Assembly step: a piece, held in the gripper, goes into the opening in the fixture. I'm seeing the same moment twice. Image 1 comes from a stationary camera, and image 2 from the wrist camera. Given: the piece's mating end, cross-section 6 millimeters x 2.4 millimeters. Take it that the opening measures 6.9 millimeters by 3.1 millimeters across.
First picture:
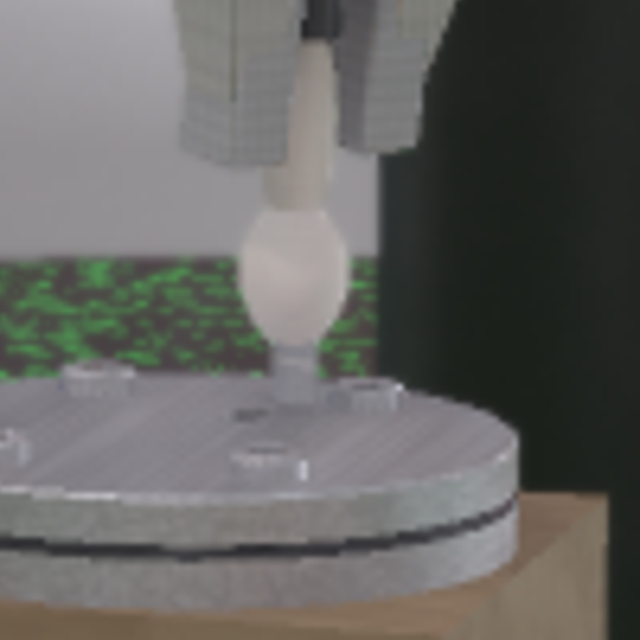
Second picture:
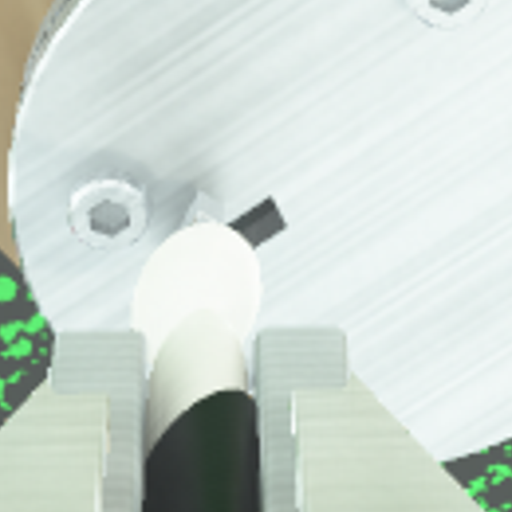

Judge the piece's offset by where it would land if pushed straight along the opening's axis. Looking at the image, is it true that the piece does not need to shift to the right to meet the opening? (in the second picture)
No

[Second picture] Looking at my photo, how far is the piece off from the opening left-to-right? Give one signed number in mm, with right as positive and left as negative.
-4 mm

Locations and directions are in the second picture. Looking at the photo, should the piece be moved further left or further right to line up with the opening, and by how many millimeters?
Further right, 4 mm

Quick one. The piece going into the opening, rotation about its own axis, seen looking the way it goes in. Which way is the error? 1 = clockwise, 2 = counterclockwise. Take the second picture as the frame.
2

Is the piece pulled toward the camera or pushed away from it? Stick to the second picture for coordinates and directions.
pulled

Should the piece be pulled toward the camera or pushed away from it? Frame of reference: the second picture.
pushed

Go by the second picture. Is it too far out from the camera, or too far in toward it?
Too far in toward the camera, 1 mm.
